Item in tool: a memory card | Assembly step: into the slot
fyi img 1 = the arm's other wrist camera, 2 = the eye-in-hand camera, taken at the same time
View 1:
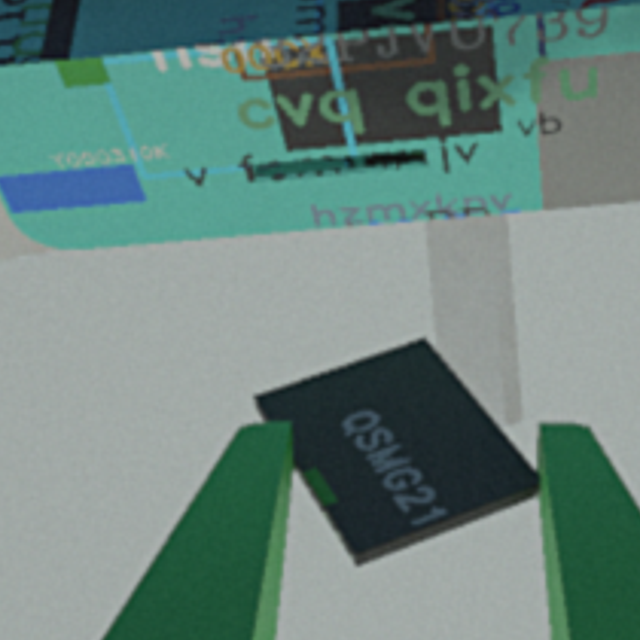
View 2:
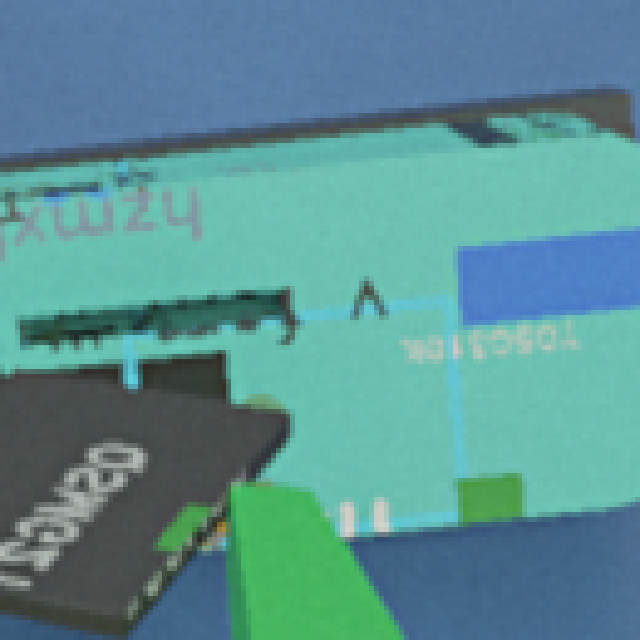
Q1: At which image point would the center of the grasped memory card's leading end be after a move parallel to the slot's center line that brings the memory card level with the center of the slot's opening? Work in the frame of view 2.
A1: (139, 318)
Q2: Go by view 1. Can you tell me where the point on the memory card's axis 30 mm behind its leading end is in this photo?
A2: (445, 513)
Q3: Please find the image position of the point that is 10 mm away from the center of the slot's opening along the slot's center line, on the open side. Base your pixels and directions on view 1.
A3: (336, 217)
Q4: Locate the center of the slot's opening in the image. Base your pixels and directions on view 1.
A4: (338, 166)
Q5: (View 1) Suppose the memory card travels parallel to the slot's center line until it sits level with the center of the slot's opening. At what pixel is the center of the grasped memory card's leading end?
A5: (347, 166)
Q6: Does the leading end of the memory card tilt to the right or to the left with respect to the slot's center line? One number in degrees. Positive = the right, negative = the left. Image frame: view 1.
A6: -24.2
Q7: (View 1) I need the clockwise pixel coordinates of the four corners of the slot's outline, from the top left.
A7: (251, 167), (422, 151), (424, 165), (255, 180)
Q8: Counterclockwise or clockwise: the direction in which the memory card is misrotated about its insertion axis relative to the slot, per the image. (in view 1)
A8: clockwise
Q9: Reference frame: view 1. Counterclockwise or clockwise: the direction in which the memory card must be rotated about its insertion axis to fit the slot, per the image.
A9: counterclockwise
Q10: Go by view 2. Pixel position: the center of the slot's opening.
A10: (152, 320)
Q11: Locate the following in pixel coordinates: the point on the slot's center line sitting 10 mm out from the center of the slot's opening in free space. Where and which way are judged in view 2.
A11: (156, 339)
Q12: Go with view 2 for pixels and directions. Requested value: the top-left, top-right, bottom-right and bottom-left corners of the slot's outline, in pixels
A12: (22, 320), (280, 292), (283, 319), (25, 347)
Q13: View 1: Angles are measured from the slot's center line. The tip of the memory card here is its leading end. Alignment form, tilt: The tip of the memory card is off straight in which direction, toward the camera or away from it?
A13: The tip is off straight by 17.6° away from the camera.
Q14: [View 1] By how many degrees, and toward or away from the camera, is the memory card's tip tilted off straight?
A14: 17.6 degrees, away from the camera.
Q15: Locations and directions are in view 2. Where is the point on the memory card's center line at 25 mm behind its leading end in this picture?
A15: (10, 548)
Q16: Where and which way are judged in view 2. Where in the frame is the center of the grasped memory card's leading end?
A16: (152, 399)
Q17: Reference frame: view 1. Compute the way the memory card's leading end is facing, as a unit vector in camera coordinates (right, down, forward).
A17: [-0.44, -0.58, 0.68]
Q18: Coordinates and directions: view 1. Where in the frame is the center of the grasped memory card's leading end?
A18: (340, 371)
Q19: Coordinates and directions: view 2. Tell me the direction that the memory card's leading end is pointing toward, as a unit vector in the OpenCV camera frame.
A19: [0.44, -0.47, 0.77]
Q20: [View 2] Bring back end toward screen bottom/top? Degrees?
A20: Toward screen top, 14.2°
